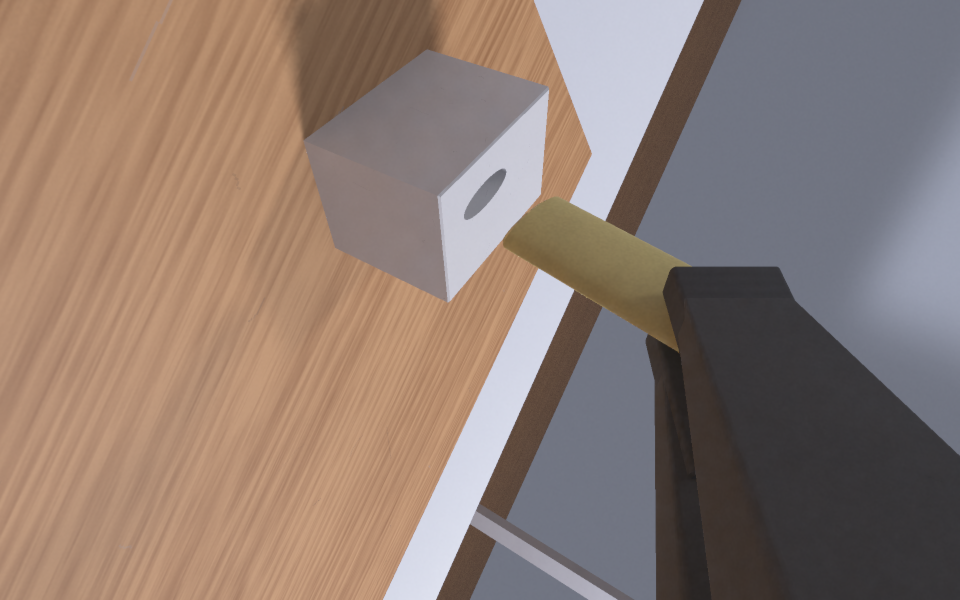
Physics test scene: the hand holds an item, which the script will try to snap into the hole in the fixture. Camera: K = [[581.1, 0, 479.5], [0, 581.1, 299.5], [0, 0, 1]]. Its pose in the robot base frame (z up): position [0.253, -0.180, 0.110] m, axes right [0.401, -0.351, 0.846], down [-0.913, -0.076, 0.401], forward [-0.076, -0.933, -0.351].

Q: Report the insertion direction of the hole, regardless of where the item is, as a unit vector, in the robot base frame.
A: [0.00, 0.00, -1.00]
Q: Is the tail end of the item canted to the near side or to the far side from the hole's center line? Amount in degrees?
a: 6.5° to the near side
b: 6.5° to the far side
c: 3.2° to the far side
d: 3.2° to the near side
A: a
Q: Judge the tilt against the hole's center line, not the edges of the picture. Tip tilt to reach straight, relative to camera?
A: 6.5° toward the camera.
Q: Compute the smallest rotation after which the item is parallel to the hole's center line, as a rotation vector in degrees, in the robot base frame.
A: [6, 7, 0]
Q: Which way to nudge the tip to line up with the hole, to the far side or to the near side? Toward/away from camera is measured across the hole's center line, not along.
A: Far side
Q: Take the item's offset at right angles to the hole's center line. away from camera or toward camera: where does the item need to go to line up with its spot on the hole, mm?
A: away from camera, 19.0 mm
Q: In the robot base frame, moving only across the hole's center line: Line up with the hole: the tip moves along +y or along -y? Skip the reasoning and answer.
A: -y
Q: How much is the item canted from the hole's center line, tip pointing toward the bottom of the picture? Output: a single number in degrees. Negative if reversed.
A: -6.4
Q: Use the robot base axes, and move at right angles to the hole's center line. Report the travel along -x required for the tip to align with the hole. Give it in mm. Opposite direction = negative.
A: -3.9
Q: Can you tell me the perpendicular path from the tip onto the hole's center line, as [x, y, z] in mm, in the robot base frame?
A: [3.9, -18.7, 0.0]
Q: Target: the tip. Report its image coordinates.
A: (528, 219)
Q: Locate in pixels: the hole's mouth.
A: (485, 193)
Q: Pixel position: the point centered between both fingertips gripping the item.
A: (707, 306)
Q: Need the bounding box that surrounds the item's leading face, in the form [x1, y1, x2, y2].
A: [503, 198, 552, 241]
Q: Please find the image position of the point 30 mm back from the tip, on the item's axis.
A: (641, 282)
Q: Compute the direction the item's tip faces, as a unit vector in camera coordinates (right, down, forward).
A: [-0.75, -0.50, 0.43]
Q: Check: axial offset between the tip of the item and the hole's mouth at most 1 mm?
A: No
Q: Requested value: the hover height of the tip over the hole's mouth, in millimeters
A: 21.1 mm
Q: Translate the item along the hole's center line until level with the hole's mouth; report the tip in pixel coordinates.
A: (453, 189)
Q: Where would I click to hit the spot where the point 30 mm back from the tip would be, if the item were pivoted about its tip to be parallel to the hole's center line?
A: (651, 268)
